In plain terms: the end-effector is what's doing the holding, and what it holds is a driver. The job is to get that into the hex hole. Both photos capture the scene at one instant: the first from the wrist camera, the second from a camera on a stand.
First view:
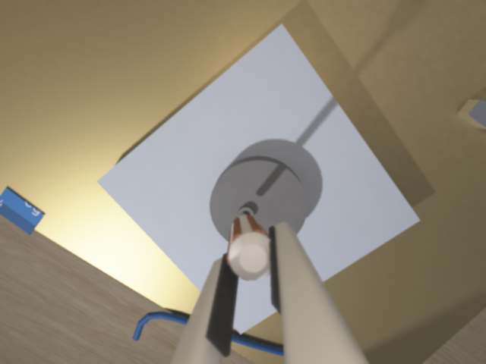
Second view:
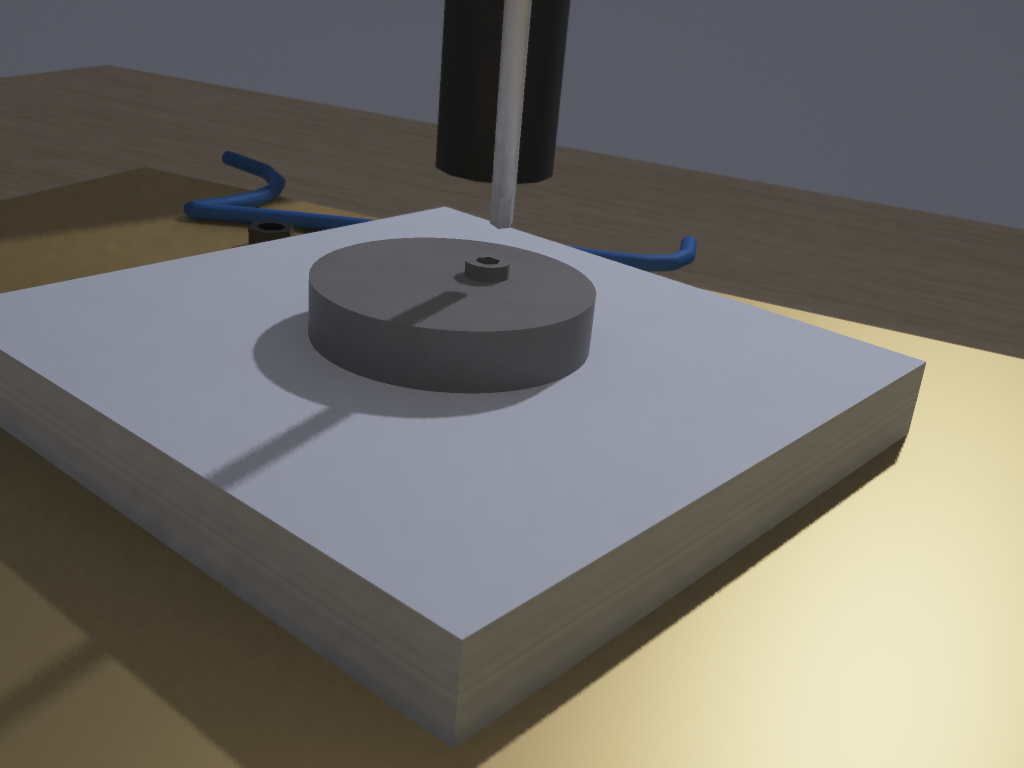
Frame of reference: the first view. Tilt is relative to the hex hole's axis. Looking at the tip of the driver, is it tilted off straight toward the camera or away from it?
Away
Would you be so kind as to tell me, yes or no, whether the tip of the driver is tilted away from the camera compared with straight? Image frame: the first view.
Yes
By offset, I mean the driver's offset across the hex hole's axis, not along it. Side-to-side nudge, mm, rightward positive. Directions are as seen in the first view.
2.6 mm
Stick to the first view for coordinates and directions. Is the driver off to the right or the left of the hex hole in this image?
The left
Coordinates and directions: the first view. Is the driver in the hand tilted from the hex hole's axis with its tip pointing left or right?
Left
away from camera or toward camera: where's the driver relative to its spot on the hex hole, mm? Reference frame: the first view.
toward camera, 2.5 mm
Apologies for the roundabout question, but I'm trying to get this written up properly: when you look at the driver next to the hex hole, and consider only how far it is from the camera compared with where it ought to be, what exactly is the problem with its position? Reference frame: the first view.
It's too close to the camera
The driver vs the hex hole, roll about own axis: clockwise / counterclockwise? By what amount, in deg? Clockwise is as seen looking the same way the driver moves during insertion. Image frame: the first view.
Can't tell exactly from this view: probably between 27° clockwise and 5° counterclockwise. A closer look or another angle would help.
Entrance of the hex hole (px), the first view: [246, 214]
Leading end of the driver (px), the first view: [242, 216]
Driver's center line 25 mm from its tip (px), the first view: [243, 219]
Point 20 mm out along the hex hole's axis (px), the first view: [244, 225]
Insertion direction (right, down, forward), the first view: [0.03, -0.27, 0.96]
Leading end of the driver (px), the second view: [501, 223]
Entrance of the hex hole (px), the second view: [487, 260]
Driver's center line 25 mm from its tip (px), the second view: [507, 140]
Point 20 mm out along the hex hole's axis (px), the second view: [493, 188]
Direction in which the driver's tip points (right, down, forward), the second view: [-0.07, 0.73, 0.68]
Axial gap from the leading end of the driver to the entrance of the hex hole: 11.3 mm
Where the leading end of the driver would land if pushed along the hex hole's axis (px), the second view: [497, 264]
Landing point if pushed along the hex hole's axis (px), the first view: [242, 211]
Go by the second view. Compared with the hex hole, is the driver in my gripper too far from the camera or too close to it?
It's too close to the camera.
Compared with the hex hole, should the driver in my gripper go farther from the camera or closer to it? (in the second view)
It should go farther from the camera.
